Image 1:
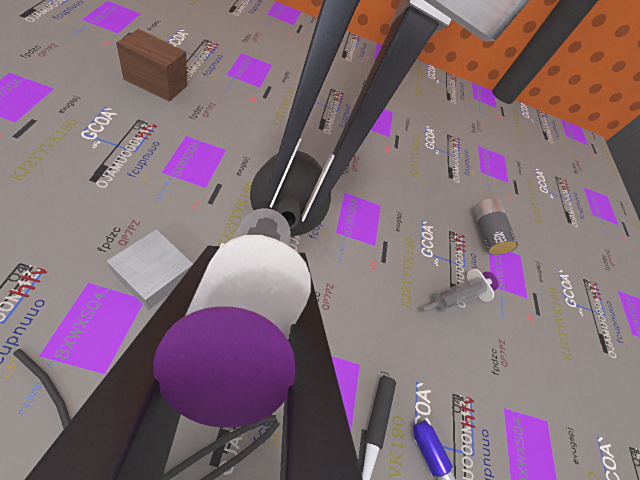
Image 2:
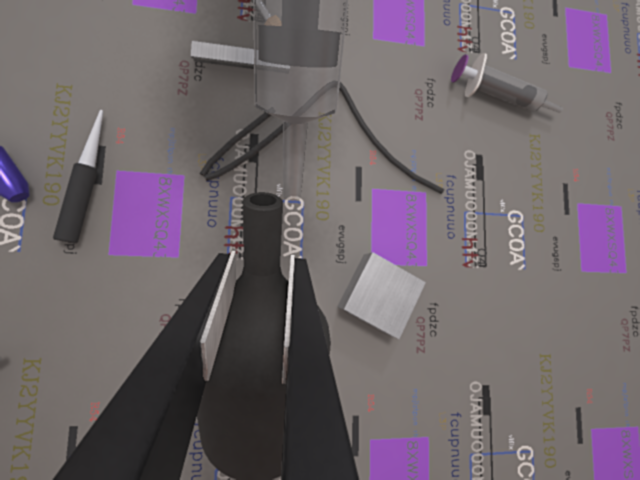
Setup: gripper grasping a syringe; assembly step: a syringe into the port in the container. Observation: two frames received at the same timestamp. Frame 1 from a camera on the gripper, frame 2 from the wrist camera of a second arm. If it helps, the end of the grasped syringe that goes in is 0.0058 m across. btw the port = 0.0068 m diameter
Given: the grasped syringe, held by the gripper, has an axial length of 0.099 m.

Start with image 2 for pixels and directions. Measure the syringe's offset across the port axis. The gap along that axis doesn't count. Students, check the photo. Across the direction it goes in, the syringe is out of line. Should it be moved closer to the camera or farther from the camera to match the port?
Closer
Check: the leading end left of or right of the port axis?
Right
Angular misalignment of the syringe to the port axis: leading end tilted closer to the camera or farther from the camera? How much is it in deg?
0 degrees
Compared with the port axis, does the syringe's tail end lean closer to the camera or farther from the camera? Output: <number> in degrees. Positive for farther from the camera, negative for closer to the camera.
0
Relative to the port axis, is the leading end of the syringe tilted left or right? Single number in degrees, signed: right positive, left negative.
1
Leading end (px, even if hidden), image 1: (269,217)
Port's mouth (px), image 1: (287,218)
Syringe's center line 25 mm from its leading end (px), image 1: (264,235)
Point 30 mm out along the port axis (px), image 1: (284,240)
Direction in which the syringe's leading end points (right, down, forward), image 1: [-0.06, -0.31, 0.95]
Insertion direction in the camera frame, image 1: [-0.04, -0.31, 0.95]
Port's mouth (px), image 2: (263,199)
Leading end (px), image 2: (292,196)
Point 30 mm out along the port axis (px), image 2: (264,67)
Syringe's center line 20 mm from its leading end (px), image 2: (295,116)
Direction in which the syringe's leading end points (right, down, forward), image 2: [-0.08, 0.84, 0.53]
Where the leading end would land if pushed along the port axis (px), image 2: (292,197)
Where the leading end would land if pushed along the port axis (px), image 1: (269,217)
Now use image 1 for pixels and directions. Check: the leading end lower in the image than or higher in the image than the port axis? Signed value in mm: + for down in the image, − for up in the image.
-0.6
